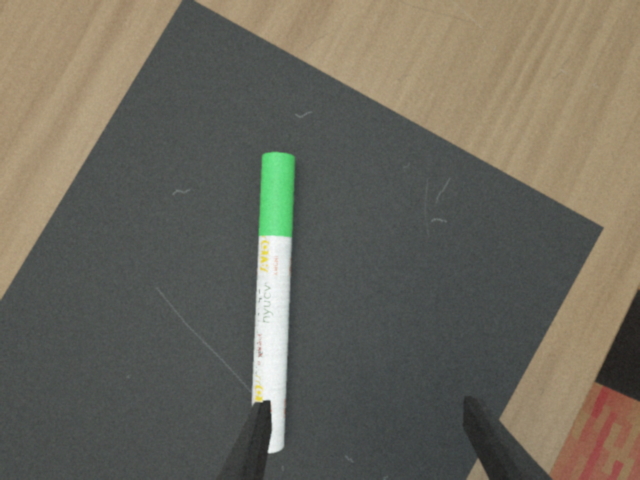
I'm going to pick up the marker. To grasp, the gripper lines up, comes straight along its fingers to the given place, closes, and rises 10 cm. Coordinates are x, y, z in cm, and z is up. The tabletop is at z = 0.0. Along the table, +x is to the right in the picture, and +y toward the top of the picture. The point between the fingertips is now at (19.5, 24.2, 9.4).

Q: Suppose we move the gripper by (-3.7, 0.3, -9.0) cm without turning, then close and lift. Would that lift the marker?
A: Yes

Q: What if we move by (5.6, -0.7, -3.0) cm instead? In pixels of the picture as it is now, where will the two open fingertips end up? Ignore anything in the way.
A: (442, 406) and (598, 403)

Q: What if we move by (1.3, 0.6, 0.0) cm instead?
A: (318, 393) and (509, 389)
